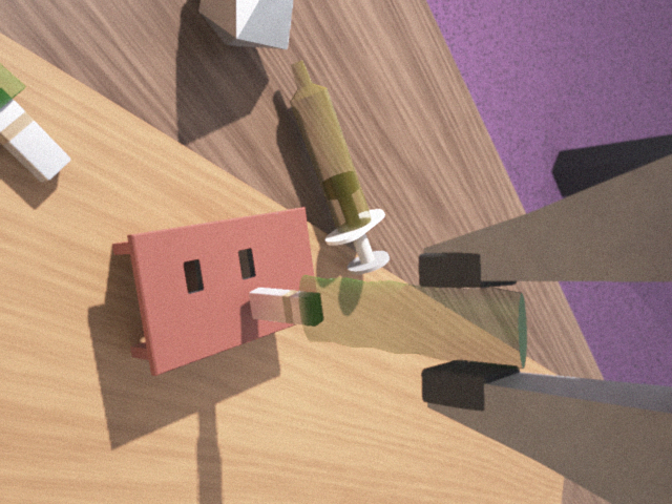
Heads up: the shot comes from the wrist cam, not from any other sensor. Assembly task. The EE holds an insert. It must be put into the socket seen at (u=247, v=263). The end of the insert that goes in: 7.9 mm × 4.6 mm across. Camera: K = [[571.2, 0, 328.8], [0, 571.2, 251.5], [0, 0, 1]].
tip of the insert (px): (255, 303)
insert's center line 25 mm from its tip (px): (331, 311)
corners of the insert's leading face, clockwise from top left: (248, 292), (258, 287), (262, 313), (252, 319)
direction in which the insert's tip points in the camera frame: [-0.84, -0.03, 0.54]
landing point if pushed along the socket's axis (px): (249, 302)
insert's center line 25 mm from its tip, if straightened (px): (320, 306)
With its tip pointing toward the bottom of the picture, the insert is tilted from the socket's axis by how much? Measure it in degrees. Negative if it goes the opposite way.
-3
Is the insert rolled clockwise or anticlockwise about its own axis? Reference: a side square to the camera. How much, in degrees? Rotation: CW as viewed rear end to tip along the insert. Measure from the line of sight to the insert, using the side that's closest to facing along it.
24° anticlockwise
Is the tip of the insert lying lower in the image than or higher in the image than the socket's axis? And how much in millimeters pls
11 mm lower
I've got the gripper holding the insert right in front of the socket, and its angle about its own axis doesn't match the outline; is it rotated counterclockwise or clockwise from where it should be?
It's rotated 6° counterclockwise from where it should be.
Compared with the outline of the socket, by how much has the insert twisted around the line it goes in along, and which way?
Anticlockwise, 6°.
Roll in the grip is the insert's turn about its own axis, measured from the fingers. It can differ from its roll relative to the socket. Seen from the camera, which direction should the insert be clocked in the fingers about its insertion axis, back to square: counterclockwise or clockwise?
clockwise
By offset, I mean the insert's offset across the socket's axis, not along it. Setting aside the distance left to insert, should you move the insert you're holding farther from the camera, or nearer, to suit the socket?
Nearer
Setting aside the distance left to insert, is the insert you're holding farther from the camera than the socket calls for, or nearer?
Farther
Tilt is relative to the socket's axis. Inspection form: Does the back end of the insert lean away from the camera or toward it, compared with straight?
The back end leans 10° away from the camera.
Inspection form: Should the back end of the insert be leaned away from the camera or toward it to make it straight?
The back end should be leaned 10° toward the camera.
